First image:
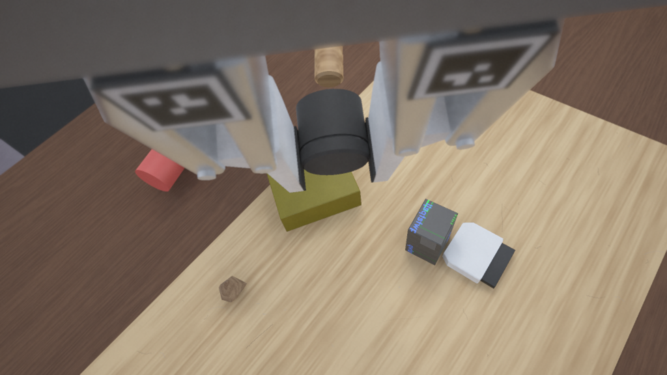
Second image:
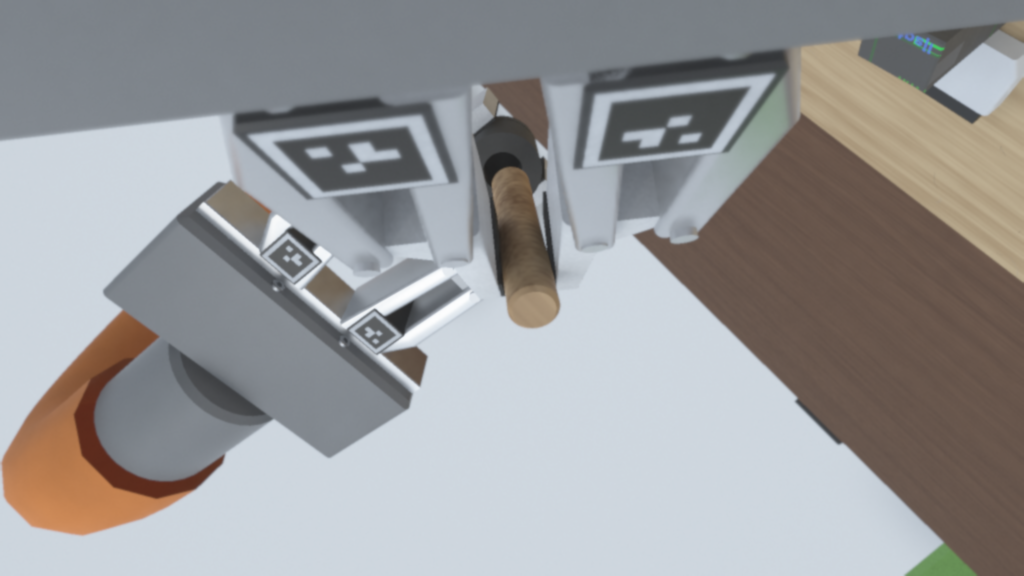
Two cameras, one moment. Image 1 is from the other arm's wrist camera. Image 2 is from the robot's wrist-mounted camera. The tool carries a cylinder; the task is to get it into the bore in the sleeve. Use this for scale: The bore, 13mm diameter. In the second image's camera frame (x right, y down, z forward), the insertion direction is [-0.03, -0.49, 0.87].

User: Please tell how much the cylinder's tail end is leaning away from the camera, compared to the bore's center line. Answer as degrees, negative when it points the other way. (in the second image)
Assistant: 5
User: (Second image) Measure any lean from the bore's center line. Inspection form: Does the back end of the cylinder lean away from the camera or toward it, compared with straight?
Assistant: The back end leans 5° away from the camera.
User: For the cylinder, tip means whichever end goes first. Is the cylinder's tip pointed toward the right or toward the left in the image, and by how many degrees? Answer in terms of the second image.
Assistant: Toward the left, 3°
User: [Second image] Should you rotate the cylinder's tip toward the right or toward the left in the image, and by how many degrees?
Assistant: Toward the right, 3°
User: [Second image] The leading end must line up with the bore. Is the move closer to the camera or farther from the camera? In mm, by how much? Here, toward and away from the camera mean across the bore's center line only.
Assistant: 0.0 mm
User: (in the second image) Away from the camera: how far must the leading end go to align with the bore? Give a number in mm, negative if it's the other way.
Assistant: 0.0
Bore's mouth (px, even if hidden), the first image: [328, 106]
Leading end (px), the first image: [329, 81]
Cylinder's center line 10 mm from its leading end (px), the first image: [328, 59]
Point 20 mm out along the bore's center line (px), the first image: [323, 61]
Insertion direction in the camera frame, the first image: [0.11, 0.95, -0.28]
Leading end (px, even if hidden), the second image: [510, 183]
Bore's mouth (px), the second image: [502, 171]
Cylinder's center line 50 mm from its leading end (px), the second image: [526, 269]
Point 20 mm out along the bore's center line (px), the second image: [504, 193]
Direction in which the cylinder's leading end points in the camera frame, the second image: [-0.08, -0.55, 0.83]
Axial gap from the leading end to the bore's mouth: 12.0 mm
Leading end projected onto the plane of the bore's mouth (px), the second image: [509, 171]
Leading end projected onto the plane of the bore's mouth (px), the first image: [332, 108]
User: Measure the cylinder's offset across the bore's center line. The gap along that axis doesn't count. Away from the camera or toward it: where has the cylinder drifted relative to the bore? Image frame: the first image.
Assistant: Away from it
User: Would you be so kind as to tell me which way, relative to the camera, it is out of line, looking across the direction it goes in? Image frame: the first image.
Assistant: Away from the camera
